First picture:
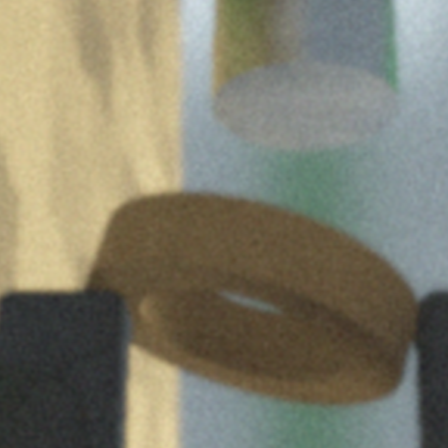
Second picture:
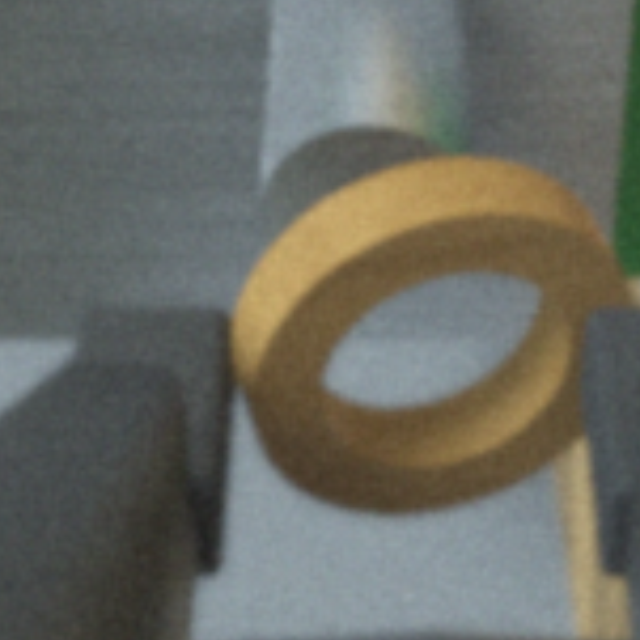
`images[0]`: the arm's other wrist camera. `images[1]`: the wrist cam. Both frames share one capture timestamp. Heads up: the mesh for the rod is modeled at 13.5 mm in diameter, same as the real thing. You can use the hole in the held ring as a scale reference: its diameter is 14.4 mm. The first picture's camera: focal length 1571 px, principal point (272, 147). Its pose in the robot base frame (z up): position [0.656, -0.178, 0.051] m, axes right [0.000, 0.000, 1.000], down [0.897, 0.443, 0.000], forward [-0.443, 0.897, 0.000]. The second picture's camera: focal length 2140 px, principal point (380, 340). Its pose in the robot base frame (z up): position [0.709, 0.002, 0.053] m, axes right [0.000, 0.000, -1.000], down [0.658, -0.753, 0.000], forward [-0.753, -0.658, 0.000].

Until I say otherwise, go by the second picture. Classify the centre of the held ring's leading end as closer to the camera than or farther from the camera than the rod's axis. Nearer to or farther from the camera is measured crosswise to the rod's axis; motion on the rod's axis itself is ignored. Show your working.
The second picture: leading end at (421, 313), rod at (368, 214)
The first picture: leading end at (262, 269), rod at (305, 108)
Let g be the gap along the axis, d the offset away from the second picture's camera, and s the offset to the right in the second picture
s ≈ 3.1 mm
In the second picture it looks 5.7 mm out along the axis: 0.61 g + 0.79 d - 0.01 s = 5.7
In the first picture it looks 11.1 mm out along the axis: 0.89 g - 0.46 d - 0.01 s = 11.1
Solving: g = 11.6 mm, d = -1.7 mm
So: closer

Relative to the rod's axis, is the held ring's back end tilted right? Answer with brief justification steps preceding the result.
Leading end at (421, 313)
10 mm back along its center line: (473, 432)
If it were straight, that would be at (423, 434)
The difference has a component of 49.8 px right
At about 18.6 px/mm, that's 49.8 / 18.6 = 2.7 mm
Its back end leans asin(2.7 / 10) = 16° that way, so its leading end points left
So: yes

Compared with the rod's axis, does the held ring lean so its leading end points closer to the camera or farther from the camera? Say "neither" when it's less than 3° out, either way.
neither

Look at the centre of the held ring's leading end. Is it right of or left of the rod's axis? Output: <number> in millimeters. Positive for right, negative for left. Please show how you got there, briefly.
Leading end at (421, 313), rod at (368, 214)
Gap along the axis ≈ 11.6 mm
Pushed straight on, it lands at (418, 190)
Its miss has a component of 49.7 px right
Scale that way ≈ 16.24 px/mm
Offset = 49.7 / 16.24 = 3.1 mm
So: 3.1
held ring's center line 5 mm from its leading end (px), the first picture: (242, 335)
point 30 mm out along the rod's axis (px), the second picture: (366, 572)
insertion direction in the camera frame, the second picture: [0.00, -0.66, 0.75]
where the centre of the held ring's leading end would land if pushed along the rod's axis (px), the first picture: (262, 119)
